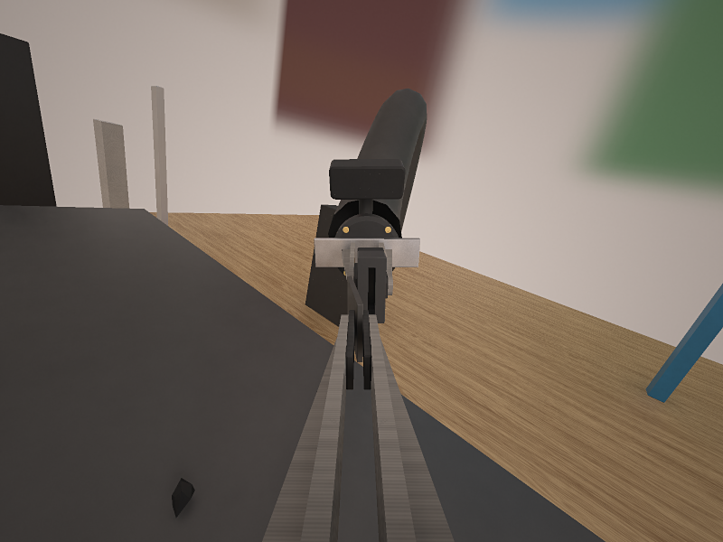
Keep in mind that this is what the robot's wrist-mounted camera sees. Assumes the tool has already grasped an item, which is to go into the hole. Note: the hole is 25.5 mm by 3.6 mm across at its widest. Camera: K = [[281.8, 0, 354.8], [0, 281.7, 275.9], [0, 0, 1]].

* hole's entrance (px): (371, 291)
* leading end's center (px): (349, 300)
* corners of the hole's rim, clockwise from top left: (368, 268), (375, 268), (374, 314), (367, 314)
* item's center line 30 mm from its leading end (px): (359, 331)
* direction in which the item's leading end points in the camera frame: [-0.14, -0.31, 0.94]
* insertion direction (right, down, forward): [0.01, -0.32, 0.95]
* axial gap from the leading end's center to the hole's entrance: 11.4 mm
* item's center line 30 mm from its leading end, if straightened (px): (347, 332)
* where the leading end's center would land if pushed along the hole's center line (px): (350, 291)
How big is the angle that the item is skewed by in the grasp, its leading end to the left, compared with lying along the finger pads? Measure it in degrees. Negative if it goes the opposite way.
9
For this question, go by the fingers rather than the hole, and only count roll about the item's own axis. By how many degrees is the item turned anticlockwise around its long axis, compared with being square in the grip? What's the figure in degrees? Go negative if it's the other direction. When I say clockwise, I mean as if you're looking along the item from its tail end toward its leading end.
0
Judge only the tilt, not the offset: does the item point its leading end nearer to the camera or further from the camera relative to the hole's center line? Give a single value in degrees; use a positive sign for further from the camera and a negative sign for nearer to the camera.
0
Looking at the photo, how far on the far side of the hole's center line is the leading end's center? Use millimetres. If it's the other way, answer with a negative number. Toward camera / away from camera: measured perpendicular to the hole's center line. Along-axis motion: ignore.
-0.6
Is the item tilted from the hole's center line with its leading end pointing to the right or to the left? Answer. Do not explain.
left
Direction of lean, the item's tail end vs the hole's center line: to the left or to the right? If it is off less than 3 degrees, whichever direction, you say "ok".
right
